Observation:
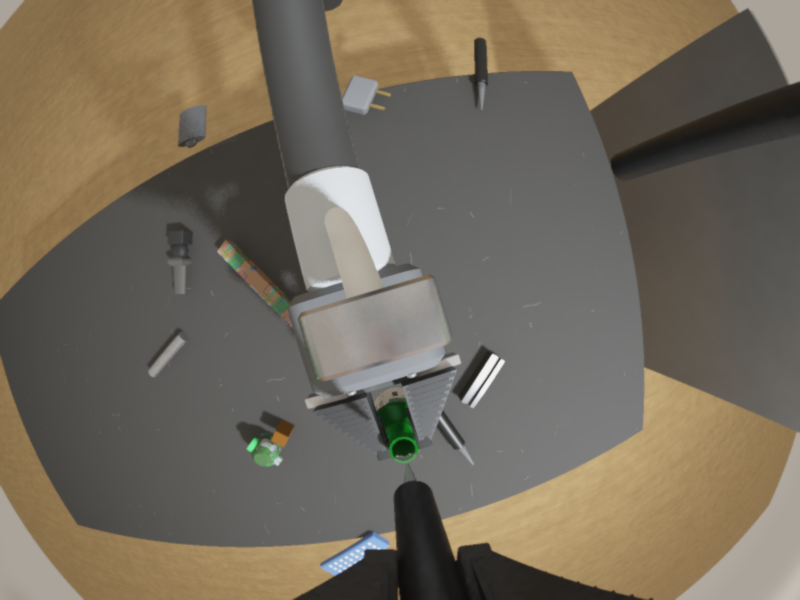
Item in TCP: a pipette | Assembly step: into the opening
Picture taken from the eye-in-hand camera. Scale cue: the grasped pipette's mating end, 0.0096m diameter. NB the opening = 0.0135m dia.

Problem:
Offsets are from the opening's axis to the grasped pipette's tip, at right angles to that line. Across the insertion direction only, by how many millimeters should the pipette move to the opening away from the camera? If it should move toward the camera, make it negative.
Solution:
-1.7 mm
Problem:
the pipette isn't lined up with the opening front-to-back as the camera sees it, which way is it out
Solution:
back, away from the camera
